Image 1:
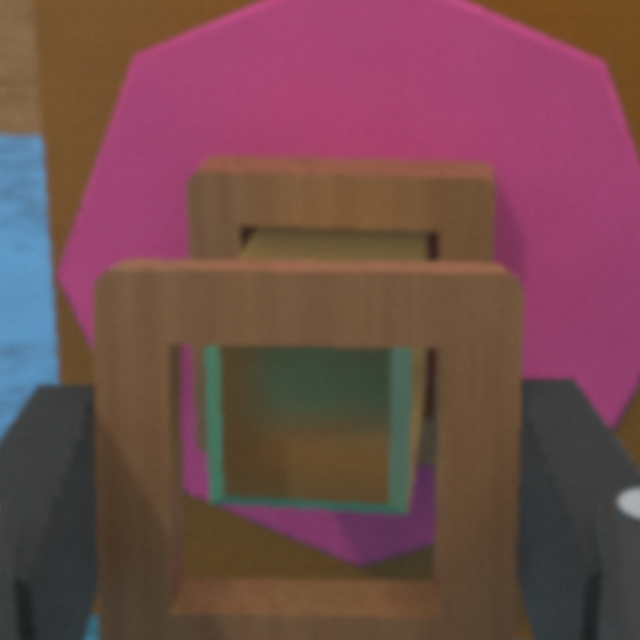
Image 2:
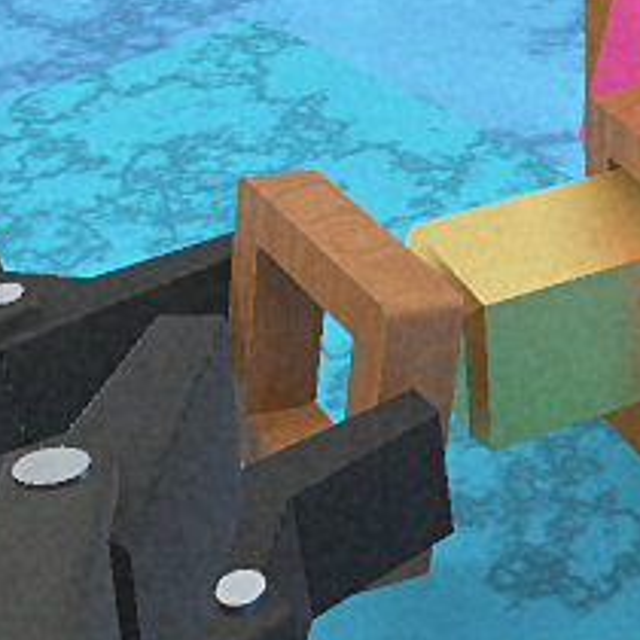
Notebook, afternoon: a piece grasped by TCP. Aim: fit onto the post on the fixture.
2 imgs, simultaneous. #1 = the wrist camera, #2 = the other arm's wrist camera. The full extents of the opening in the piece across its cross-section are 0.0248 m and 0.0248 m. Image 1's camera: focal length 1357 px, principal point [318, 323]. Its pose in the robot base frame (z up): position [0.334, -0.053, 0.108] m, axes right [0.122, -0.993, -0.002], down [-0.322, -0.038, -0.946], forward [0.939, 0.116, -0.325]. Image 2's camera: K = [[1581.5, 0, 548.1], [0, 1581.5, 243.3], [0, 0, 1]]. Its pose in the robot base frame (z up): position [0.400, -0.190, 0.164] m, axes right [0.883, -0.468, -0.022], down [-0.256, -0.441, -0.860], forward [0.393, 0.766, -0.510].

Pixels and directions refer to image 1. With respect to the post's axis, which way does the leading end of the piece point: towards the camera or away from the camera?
away
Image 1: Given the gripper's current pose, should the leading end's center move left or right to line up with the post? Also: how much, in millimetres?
left, 1.4 mm
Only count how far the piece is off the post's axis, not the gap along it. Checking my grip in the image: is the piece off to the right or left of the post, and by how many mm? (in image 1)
Right, 1.4 mm
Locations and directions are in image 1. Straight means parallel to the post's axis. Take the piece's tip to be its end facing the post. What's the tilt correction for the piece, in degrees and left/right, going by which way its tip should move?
2° right
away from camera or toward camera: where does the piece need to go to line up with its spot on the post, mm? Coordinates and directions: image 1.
away from camera, 1.1 mm
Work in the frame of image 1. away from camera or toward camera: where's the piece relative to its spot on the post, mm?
toward camera, 1.1 mm
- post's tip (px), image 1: [305, 422]
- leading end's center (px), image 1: [309, 456]
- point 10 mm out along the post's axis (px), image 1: [291, 463]
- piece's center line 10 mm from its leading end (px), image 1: [306, 482]
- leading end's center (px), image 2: [369, 366]
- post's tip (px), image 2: [436, 341]
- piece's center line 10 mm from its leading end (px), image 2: [295, 380]
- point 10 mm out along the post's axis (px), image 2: [362, 364]
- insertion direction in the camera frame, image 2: [0.88, -0.26, 0.39]
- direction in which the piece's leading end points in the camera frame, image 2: [0.82, -0.13, 0.56]
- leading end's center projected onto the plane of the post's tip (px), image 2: [441, 343]
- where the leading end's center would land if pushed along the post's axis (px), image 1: [321, 417]
